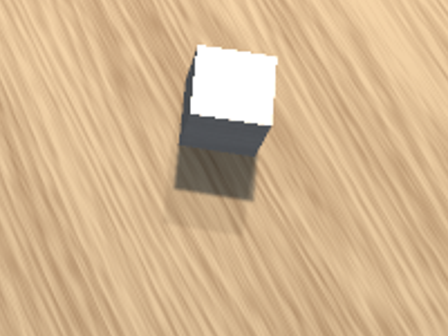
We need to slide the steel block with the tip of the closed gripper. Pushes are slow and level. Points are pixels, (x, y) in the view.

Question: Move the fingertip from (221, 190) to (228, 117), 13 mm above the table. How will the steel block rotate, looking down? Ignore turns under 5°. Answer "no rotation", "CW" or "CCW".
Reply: no rotation
